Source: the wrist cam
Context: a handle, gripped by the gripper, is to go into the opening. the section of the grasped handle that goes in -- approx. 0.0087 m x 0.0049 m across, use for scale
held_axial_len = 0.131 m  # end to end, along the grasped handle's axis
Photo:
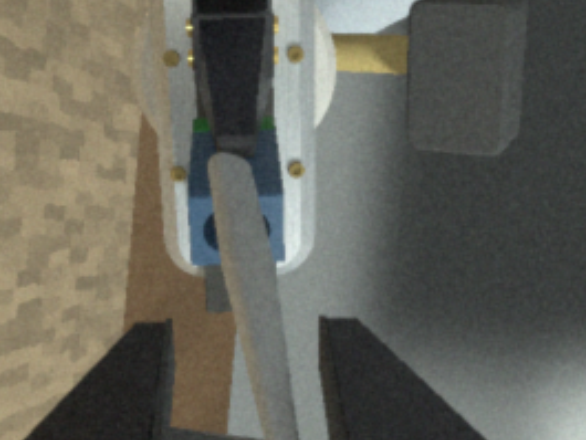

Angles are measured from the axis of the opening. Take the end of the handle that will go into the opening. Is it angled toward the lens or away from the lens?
Away from the lens

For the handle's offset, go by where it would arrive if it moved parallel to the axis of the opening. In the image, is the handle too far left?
Yes

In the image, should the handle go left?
No

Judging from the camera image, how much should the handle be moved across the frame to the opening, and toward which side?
2 mm toward the right

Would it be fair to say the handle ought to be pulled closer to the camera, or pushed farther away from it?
pushed

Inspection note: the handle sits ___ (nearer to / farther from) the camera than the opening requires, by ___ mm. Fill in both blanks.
Nearer to, 16 mm

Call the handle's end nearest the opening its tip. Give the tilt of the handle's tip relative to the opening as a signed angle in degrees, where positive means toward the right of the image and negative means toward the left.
-4°

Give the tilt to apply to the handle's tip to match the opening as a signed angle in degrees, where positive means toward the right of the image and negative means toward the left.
+4°

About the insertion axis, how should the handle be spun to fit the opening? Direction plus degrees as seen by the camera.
CCW 19°

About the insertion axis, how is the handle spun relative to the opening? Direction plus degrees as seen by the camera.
CW 19°

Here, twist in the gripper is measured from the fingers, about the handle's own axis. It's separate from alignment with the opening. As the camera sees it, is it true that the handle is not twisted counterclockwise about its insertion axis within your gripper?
Yes

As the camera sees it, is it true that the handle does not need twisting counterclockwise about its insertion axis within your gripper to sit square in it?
No

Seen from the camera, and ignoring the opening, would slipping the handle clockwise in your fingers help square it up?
No
